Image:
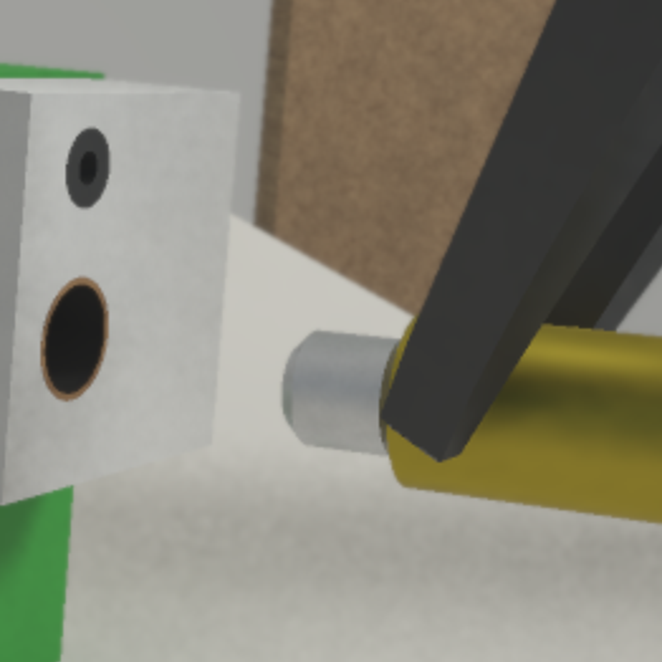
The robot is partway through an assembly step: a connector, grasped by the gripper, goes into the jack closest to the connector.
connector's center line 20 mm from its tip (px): (469, 406)

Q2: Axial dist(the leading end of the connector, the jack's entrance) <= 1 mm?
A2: no
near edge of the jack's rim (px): (46, 333)
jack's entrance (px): (75, 339)
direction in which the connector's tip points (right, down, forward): [-0.86, -0.06, 0.50]

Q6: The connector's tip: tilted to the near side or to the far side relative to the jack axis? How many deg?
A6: 4° to the near side
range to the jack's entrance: 25.3 cm
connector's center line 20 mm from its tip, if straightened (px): (463, 416)
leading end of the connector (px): (296, 385)

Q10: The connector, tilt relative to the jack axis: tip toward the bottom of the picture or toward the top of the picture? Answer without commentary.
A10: down

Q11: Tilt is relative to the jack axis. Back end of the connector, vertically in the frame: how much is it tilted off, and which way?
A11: 4°, up
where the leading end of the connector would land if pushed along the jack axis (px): (72, 343)
